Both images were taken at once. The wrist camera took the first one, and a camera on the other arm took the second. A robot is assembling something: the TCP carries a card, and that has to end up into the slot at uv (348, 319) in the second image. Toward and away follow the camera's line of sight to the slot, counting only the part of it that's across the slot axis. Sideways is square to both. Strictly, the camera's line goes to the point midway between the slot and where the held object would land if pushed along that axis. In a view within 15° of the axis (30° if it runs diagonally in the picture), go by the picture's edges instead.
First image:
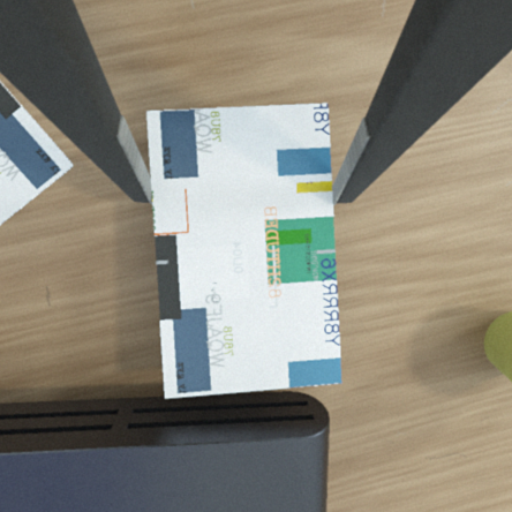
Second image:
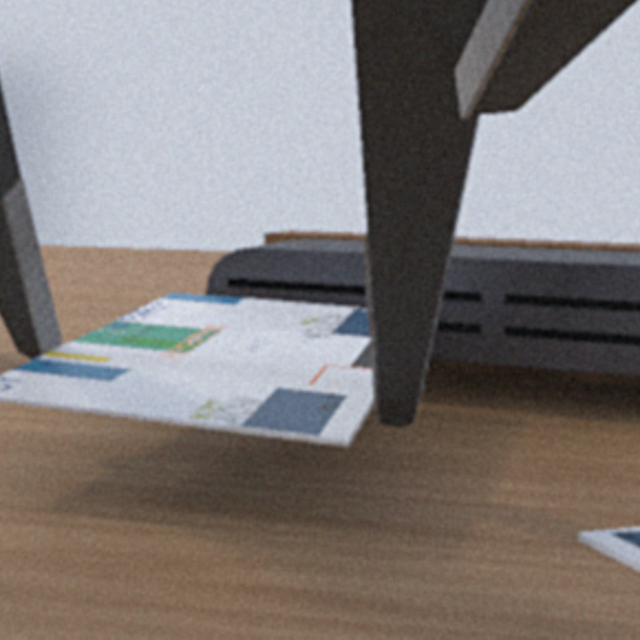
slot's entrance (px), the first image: (222, 407)
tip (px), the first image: (254, 390)
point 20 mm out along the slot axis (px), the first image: (222, 346)
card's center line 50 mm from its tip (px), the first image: (245, 227)
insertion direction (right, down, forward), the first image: [-0.01, 1.00, 0.10]
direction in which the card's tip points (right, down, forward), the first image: [0.06, 1.00, 0.03]
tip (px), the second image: (294, 304)
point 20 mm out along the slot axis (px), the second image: (323, 331)
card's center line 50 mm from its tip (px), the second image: (224, 357)
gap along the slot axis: 0.73 cm
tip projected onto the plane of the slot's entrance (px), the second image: (303, 301)
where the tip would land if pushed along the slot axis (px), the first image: (254, 412)
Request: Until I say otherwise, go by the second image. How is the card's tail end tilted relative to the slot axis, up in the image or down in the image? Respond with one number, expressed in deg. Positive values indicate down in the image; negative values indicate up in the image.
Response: 5.2
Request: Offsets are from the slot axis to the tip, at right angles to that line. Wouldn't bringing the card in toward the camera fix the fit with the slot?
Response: Yes
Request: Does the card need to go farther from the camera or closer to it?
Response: Closer to the camera, by 7.6 mm.
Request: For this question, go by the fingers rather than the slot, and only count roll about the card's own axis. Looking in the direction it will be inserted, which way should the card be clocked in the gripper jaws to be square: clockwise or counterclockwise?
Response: Clockwise
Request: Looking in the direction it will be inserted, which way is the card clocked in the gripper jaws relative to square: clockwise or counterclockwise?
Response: Counterclockwise
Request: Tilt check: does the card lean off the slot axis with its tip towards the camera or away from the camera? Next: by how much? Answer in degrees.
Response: away, 1.5 degrees
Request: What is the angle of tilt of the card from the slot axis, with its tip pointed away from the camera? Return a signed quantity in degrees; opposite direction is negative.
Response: 1.5
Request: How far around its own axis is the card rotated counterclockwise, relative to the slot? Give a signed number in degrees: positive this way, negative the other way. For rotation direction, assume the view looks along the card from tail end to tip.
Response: -1.6
